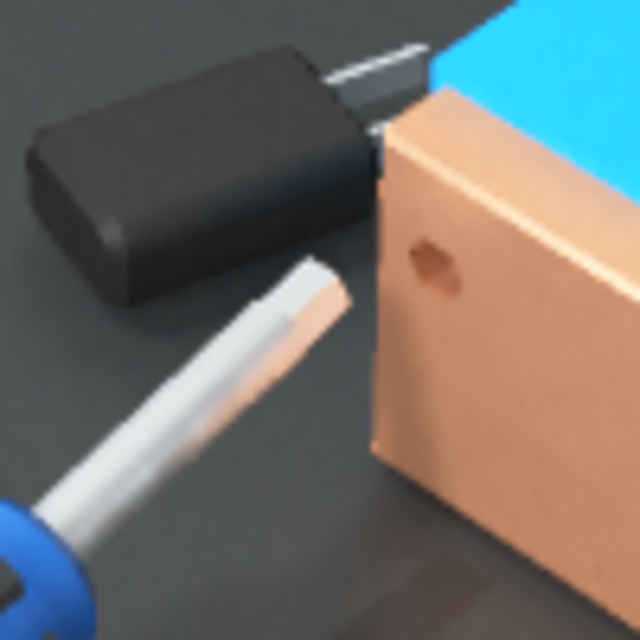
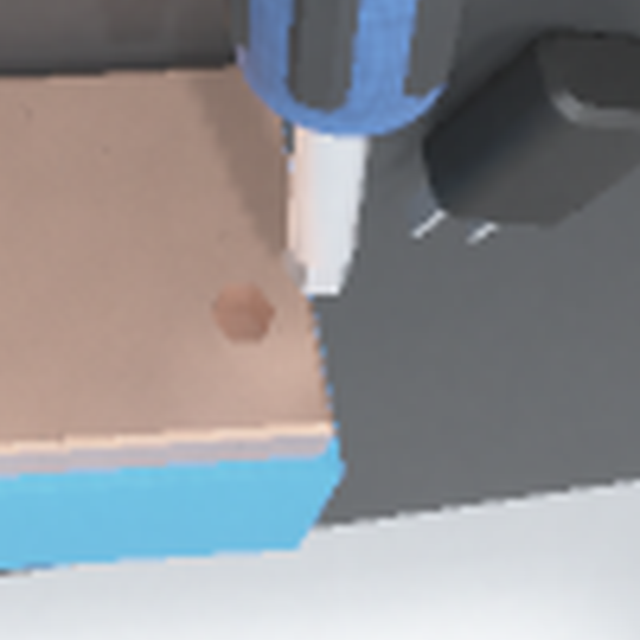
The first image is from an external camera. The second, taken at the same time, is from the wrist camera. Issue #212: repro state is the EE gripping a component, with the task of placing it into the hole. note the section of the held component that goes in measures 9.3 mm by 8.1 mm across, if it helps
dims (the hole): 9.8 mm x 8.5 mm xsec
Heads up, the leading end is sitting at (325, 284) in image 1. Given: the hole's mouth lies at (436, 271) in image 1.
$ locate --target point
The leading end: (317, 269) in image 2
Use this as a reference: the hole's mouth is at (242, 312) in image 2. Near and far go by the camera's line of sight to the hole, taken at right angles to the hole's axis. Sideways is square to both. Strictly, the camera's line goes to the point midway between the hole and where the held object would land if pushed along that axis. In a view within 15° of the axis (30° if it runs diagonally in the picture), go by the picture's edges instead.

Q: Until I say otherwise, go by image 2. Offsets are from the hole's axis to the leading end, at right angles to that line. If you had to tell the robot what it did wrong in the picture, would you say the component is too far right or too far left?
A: I'd say it's too far right.
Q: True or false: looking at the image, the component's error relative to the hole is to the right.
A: True
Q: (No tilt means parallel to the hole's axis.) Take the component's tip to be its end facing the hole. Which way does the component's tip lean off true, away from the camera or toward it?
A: Toward
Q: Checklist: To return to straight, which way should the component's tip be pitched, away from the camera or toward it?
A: The tip should be pitched 2° away from the camera.
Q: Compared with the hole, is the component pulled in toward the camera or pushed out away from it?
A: Pushed out
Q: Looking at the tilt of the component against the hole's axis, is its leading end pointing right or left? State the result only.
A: Right
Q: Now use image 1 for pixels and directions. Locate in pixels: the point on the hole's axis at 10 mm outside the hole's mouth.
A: (384, 309)
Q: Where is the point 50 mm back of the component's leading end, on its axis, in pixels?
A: (75, 520)
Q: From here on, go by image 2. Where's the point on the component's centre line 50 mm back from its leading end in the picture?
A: (336, 89)
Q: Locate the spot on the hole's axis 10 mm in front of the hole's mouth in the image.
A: (250, 288)
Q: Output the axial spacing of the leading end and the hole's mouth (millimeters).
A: 10.4 mm
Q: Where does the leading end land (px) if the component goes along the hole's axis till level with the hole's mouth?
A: (307, 295)
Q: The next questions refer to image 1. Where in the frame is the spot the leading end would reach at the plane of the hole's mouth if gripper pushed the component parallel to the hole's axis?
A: (379, 246)
